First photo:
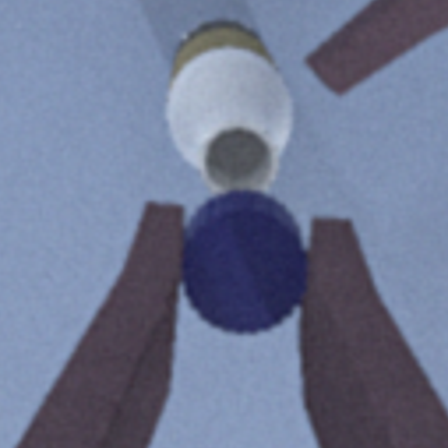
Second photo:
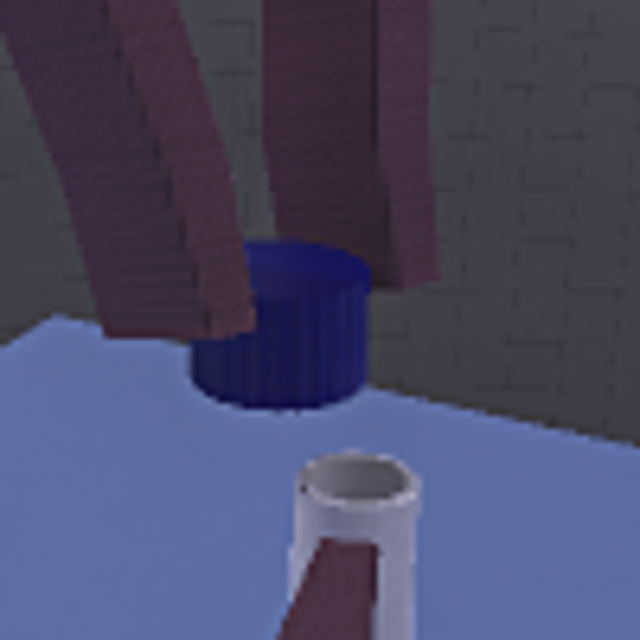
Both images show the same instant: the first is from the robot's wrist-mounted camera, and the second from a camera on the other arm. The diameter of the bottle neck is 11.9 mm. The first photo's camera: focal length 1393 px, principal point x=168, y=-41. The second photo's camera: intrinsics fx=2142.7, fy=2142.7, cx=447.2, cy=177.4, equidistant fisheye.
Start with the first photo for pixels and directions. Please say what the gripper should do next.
Tilt the grasped cap's back end 2° toward the top of the picture, pivoting on its leading end. Move the grasped cap 11 mm toward the top of the picture. Then guide it straight on.
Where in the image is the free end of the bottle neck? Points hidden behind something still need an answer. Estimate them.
x=238, y=160
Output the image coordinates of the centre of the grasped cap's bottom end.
x=242, y=248
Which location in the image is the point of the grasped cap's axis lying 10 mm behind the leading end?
x=243, y=269
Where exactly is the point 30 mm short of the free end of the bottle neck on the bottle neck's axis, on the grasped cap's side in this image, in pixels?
x=246, y=205
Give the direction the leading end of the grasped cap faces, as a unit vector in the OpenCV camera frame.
[0.03, -0.07, 1.00]
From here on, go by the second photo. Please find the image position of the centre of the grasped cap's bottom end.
x=277, y=377
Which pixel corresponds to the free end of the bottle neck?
x=357, y=478
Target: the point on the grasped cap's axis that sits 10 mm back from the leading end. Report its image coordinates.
x=280, y=281
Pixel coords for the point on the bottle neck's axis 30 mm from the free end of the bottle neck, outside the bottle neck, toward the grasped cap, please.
x=373, y=182
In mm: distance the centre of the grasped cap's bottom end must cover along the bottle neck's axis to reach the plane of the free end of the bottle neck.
7 mm
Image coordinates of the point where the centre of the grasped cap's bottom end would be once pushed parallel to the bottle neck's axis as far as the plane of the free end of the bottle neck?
x=275, y=440
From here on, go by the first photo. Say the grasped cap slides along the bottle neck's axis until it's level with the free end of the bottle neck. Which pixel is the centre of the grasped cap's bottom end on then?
x=240, y=236
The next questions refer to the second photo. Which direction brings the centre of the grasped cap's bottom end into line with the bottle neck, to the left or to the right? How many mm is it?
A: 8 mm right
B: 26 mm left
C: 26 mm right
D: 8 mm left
A
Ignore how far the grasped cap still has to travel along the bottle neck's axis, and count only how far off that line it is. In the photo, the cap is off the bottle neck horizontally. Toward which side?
The left side
